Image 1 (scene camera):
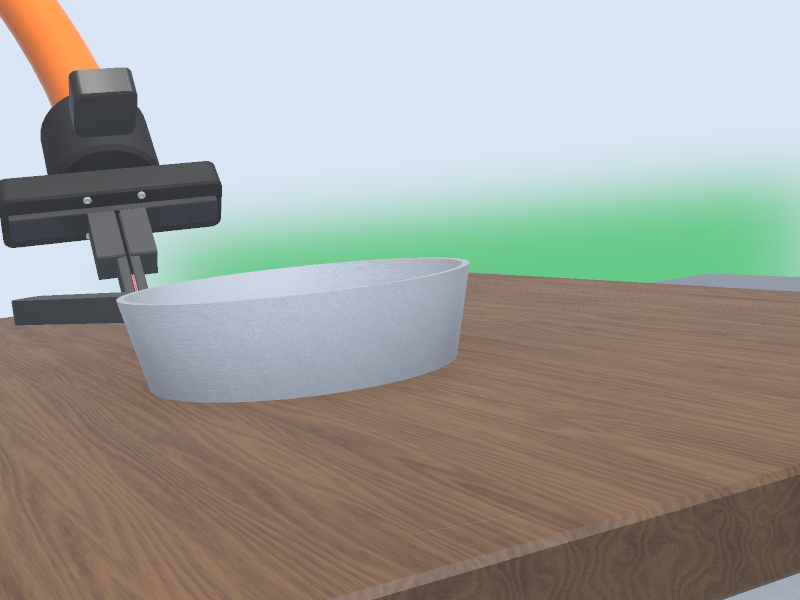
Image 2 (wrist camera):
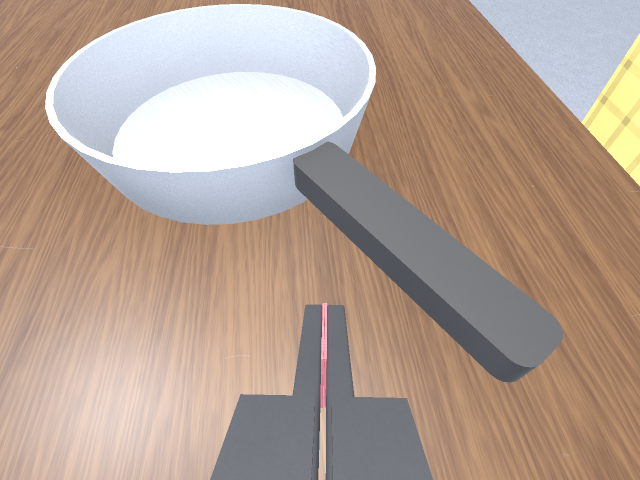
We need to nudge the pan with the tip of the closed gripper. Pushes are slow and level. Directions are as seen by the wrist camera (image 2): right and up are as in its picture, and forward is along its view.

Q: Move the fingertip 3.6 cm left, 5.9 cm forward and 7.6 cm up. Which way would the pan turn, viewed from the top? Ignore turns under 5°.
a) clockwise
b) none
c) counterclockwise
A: b

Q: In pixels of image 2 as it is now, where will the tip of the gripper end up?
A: [254, 152]

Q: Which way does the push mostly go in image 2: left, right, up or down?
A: up

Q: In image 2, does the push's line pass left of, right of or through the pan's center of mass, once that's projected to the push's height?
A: Through it

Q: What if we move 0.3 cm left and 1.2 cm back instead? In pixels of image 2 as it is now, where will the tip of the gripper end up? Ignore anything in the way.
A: [316, 330]

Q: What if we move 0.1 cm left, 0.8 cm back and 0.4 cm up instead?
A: [322, 316]

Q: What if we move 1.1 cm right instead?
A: [354, 322]

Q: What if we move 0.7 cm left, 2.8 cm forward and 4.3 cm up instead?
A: [307, 210]

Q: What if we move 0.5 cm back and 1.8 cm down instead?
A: [324, 375]
